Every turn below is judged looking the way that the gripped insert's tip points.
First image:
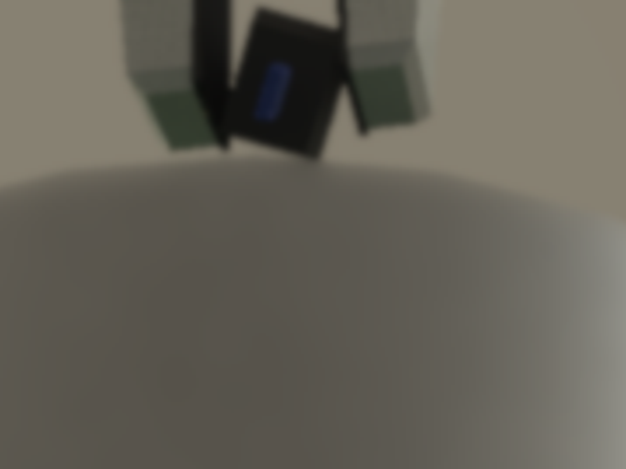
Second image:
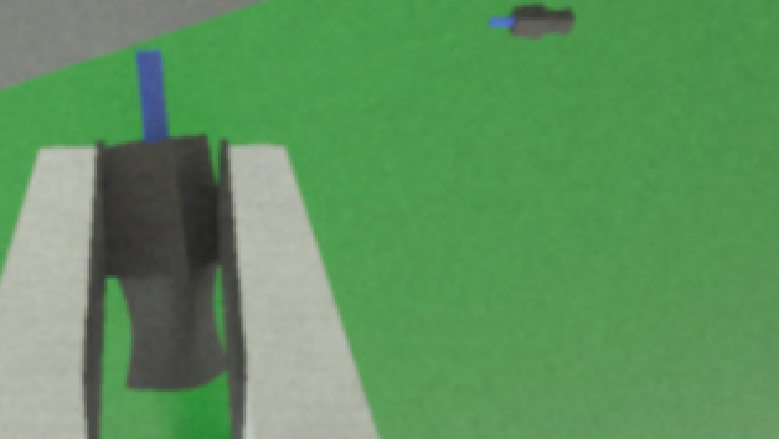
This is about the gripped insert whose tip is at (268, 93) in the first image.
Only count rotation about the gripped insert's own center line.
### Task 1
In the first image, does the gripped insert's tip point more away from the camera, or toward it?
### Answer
toward

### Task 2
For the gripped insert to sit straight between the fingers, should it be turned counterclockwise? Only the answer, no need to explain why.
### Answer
no
